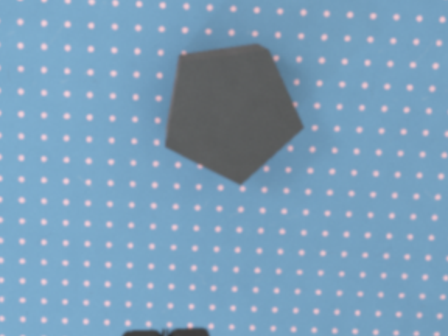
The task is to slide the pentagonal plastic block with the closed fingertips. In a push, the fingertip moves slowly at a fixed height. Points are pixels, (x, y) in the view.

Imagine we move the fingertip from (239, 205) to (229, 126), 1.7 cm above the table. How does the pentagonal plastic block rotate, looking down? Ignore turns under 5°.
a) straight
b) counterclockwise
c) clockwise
a

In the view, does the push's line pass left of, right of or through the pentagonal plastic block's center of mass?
Through it

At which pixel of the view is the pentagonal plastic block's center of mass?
(228, 108)

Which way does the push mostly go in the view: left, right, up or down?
up
